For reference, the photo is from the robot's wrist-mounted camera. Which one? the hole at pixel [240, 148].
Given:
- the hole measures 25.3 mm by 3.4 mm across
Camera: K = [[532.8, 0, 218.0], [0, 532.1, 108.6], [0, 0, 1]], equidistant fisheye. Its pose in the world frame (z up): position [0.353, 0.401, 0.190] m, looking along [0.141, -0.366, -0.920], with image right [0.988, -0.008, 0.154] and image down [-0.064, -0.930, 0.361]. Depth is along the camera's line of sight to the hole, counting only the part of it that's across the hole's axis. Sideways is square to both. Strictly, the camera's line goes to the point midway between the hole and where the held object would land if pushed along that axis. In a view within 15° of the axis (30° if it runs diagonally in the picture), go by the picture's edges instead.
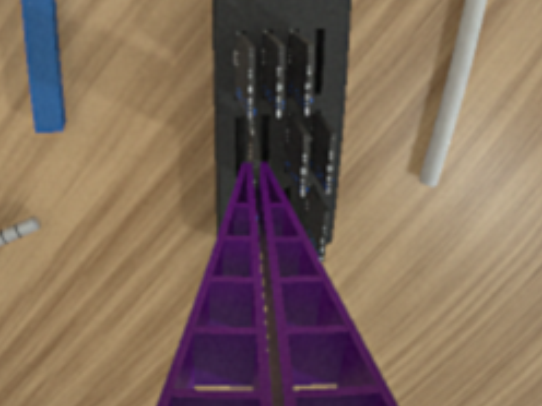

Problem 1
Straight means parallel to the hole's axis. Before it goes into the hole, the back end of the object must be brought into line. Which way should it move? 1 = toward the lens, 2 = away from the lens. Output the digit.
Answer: 2

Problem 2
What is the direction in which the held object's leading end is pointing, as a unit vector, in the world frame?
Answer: [0.17, 0.00, -0.99]

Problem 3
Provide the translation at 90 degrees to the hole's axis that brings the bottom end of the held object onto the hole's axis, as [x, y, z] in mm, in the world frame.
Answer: [-4.0, 0.3, 0.0]

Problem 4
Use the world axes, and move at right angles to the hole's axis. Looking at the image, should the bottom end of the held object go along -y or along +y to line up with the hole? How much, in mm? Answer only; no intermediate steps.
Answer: 0.3 mm +y

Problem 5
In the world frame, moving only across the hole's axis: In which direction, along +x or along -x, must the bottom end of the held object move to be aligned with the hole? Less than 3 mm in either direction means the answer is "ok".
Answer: -x

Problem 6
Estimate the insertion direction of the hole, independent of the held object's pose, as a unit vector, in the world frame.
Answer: [0.00, 0.00, -1.00]

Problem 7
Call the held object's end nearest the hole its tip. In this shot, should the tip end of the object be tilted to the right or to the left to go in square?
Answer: It should be tilted to the left.

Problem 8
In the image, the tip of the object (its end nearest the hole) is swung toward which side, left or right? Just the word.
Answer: right

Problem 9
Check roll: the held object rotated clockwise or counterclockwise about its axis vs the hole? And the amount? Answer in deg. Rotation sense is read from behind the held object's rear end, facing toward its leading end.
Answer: 1 degree clockwise
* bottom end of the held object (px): [251, 150]
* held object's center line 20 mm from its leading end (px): [253, 175]
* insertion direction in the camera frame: [-0.15, -0.36, 0.92]
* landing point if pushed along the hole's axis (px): [250, 148]
